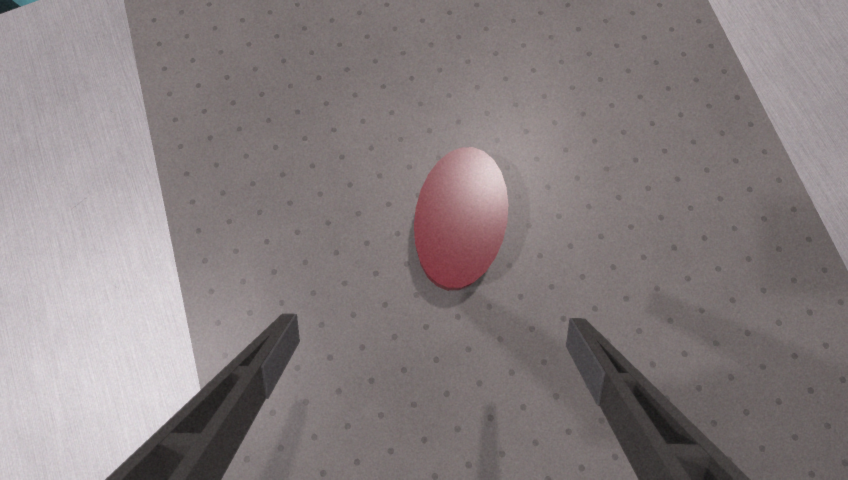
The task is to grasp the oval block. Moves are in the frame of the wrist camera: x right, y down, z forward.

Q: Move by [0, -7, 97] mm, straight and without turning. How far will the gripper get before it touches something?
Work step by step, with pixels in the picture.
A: Path of the gripper's tip: [432, 329] to [428, 277]
Height above the table: 85 mm to -9 mm
After 87 mm, a finger hits the table at [348, 287].
Answer: About 87 mm
